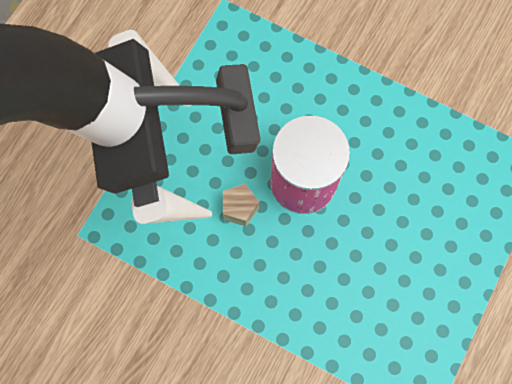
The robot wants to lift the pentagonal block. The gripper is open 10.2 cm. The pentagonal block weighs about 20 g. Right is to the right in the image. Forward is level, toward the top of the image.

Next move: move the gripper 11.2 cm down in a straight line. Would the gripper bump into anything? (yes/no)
no
